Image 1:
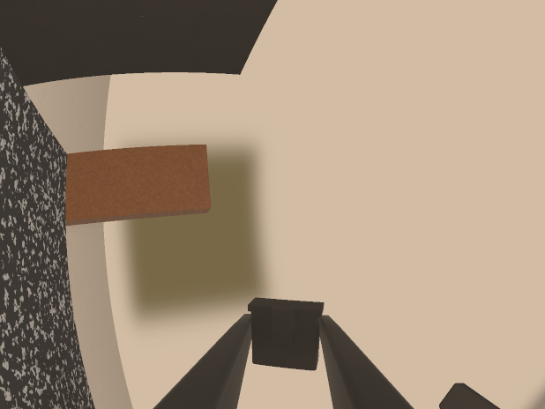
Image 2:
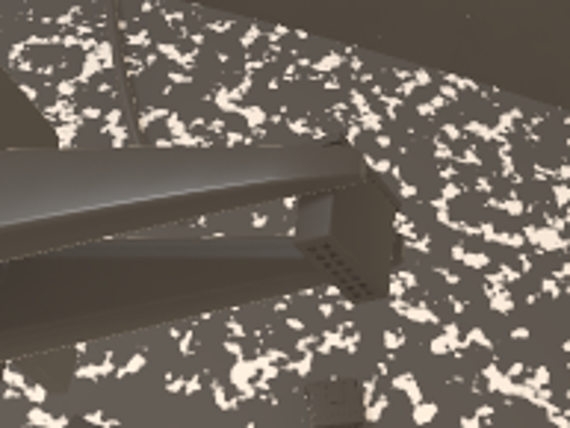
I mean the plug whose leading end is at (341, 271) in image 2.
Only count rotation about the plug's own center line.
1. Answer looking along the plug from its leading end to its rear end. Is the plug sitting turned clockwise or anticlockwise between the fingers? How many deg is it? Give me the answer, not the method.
Anticlockwise, 11.2°
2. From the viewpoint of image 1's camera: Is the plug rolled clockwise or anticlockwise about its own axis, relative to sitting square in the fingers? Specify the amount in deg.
Clockwise, 11.2°
